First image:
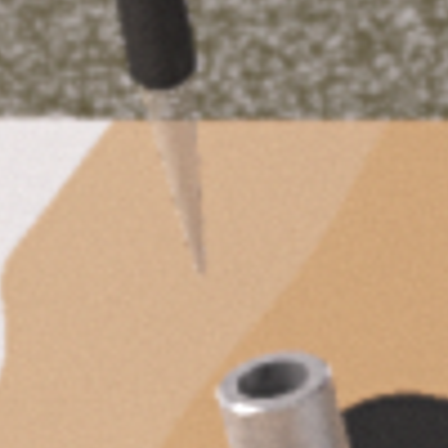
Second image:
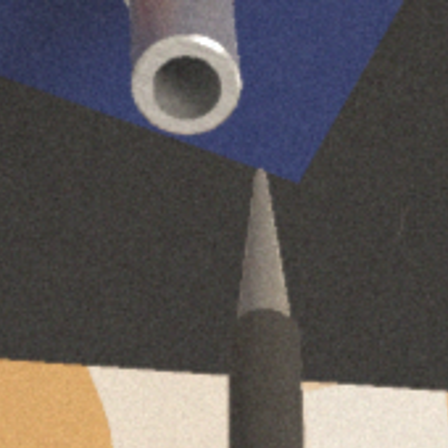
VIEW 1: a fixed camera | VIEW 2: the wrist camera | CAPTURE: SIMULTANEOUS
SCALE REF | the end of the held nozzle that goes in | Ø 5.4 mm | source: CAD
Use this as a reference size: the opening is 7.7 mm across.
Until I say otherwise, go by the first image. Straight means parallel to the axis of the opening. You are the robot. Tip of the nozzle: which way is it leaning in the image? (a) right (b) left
b
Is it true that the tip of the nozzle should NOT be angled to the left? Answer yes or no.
yes
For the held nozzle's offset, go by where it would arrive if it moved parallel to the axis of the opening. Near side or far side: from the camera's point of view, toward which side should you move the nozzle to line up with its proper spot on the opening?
Near side
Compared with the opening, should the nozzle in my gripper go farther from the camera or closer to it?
It should go closer to the camera.
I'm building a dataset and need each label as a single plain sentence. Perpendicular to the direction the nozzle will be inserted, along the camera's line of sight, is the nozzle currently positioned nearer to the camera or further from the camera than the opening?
It is positioned further from the camera.
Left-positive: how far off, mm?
4.5 mm
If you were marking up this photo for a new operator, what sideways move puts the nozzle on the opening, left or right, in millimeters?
Right, 4.5 mm
